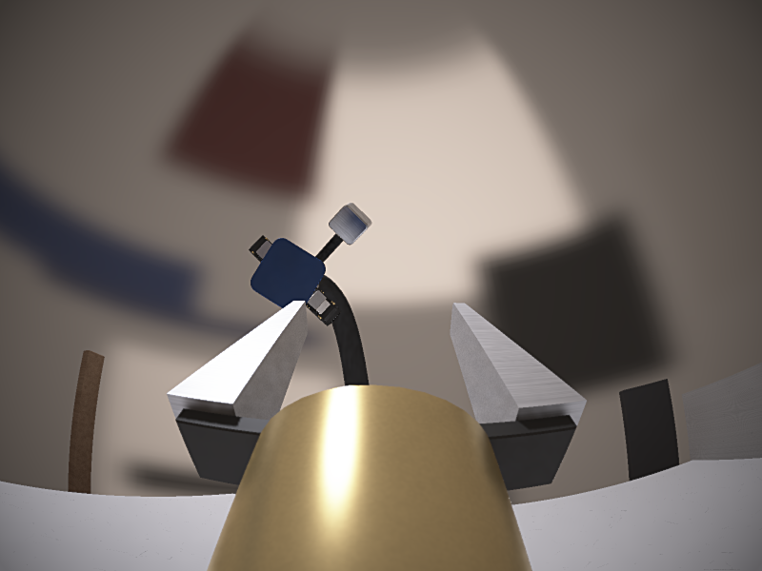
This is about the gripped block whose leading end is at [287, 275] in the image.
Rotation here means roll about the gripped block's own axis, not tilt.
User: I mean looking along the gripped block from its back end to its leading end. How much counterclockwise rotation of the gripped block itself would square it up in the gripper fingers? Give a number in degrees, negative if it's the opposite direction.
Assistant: 12
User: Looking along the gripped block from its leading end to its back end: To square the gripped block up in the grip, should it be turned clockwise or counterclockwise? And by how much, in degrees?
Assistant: clockwise, 12 degrees
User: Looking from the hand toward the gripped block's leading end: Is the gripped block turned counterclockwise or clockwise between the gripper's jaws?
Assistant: clockwise
